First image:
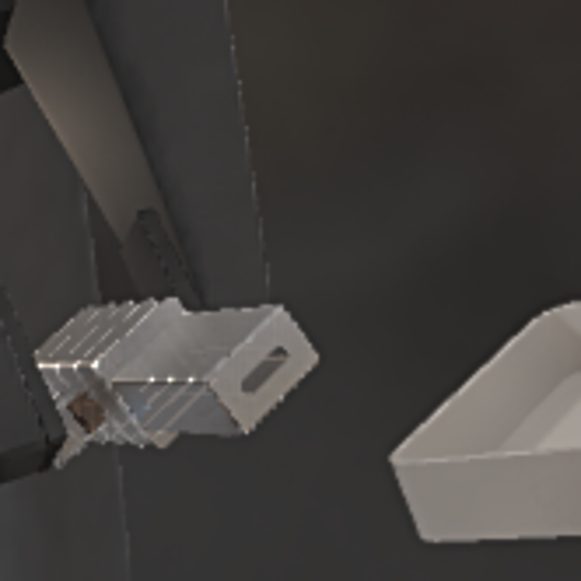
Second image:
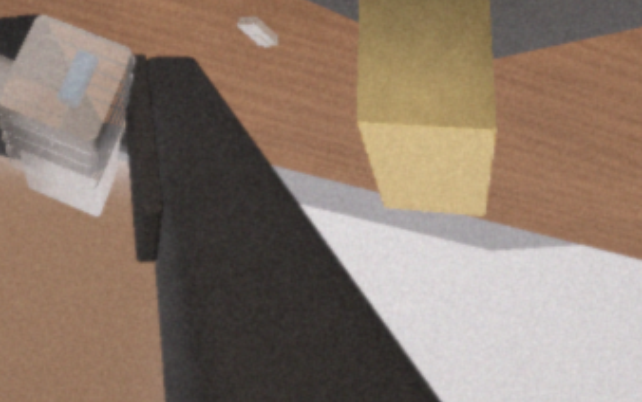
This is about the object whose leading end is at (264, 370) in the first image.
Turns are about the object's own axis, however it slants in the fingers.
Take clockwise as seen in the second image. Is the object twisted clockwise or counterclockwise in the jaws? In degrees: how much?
24 deg clockwise

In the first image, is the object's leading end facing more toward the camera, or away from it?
toward

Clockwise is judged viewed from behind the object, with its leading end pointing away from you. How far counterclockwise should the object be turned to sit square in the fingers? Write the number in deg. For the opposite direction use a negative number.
24

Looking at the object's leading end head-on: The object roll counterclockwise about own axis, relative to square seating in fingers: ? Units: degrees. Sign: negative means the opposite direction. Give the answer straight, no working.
24

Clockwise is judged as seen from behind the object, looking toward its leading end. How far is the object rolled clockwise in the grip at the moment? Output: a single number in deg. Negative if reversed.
24
